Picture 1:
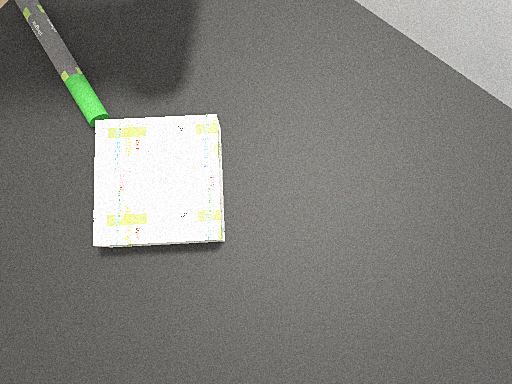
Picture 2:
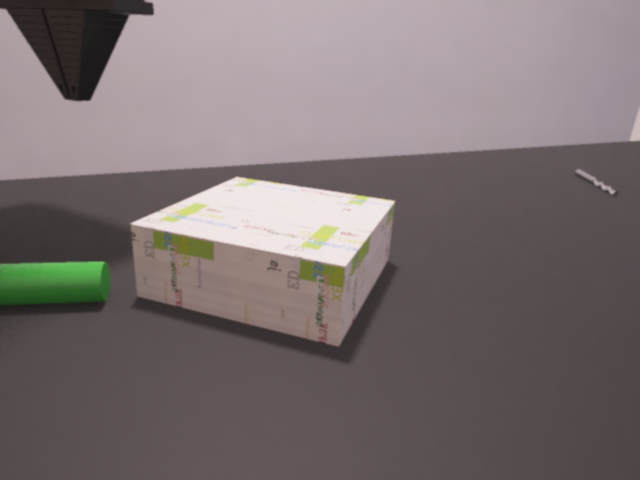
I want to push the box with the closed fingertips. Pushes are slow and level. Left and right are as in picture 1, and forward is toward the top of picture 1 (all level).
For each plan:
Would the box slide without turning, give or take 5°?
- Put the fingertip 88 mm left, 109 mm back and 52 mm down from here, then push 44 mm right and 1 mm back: No.
